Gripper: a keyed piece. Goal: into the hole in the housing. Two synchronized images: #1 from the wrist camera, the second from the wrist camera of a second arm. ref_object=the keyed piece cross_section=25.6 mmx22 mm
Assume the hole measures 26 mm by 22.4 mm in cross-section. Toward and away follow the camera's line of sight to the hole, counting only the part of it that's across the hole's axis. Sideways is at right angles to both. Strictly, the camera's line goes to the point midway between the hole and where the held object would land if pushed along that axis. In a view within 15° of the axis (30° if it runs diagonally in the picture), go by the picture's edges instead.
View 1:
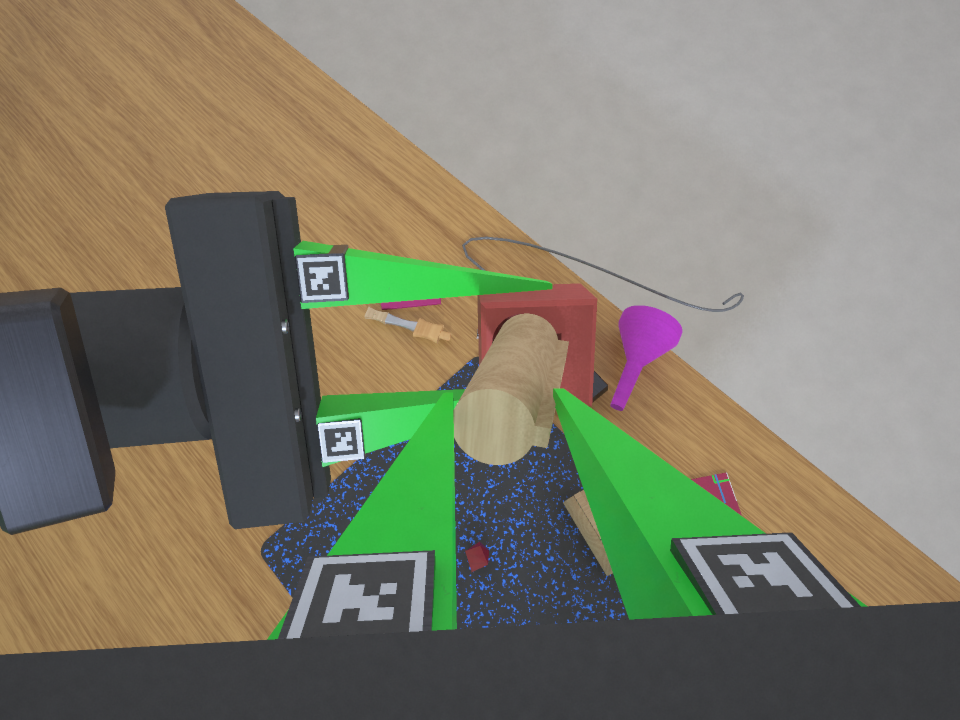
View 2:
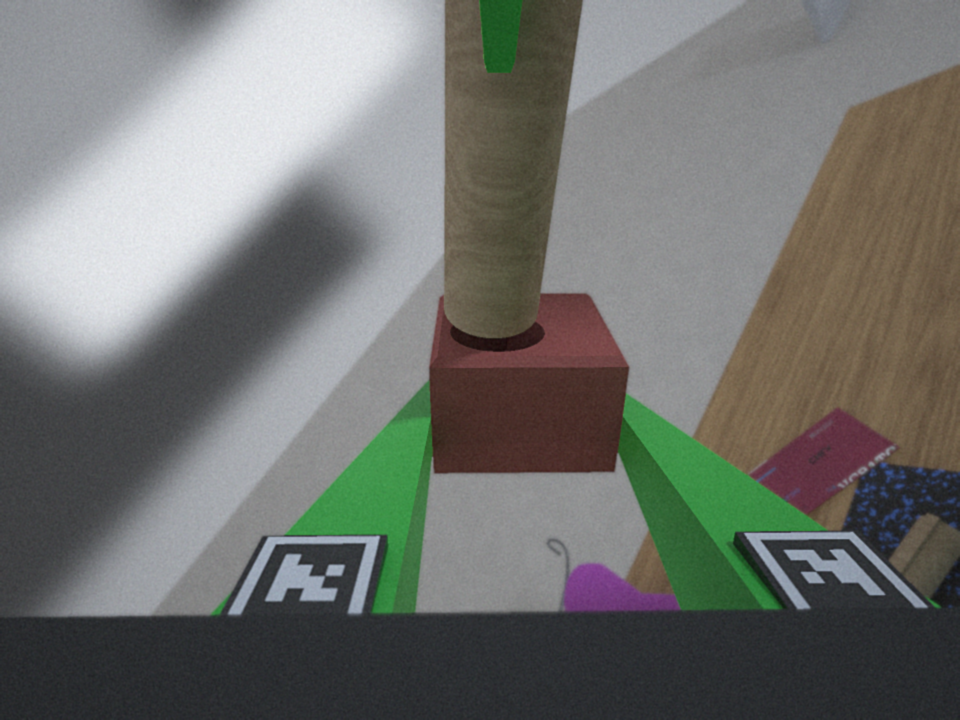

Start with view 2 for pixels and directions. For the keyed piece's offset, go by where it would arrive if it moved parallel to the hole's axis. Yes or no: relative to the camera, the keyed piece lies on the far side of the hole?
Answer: Yes
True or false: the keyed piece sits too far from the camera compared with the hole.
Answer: True
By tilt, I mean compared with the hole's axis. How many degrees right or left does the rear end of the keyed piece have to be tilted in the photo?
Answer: 3° left.
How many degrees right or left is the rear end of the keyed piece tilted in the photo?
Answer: 3° right.
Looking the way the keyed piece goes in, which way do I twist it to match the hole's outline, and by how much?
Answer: Counterclockwise, 6°
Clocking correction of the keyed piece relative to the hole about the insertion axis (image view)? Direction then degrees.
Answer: CCW 6 deg
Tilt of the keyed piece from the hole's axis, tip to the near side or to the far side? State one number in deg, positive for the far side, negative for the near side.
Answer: 15
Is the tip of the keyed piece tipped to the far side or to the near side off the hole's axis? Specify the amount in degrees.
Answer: far side, 15°
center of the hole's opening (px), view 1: (522, 342)
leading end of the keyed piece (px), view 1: (527, 342)
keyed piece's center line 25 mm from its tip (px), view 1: (516, 368)
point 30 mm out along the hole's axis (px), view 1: (533, 370)
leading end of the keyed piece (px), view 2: (490, 307)
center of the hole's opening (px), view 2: (497, 331)
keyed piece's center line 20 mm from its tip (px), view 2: (496, 231)
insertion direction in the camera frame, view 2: [0.00, 0.89, 0.45]
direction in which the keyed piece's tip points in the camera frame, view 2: [-0.05, 0.74, 0.67]
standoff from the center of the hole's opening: 5 mm
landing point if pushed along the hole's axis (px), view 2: (490, 328)
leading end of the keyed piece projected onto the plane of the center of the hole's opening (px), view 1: (525, 338)
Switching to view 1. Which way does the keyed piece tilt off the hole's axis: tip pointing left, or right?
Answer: right
